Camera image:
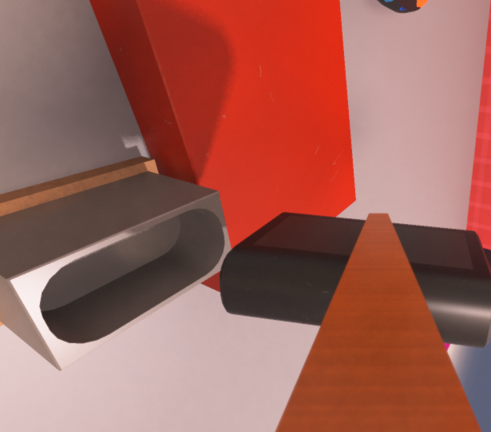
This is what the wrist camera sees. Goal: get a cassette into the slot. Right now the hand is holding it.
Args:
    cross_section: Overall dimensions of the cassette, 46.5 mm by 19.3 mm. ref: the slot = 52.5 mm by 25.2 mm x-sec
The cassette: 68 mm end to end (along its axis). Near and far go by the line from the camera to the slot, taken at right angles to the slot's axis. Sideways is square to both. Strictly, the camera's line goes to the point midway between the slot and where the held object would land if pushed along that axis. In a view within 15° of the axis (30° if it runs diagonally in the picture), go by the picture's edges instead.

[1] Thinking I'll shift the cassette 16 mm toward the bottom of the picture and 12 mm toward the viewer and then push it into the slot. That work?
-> No. Tilt the cassette's rear end 14 degrees toward the bottom of the picture and 15 degrees toward the viewer, pivoting on its leading end. Twist it 11 degrees anticlockwise, as seen from its rear end. Then make that move, and slide it straight in.

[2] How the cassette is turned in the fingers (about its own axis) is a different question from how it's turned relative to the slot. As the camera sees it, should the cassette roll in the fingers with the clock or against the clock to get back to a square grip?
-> against the clock

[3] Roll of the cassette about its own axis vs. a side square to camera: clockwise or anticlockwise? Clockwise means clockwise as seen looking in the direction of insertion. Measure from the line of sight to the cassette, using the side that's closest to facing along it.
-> anticlockwise
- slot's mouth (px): [151, 268]
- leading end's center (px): [259, 255]
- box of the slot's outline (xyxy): [40, 209, 224, 343]
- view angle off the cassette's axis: 66 degrees
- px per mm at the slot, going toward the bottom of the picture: 3.6
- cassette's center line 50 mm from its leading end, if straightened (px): [403, 309]
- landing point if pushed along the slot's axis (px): [207, 236]
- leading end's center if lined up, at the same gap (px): [205, 294]
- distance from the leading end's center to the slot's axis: 20 mm
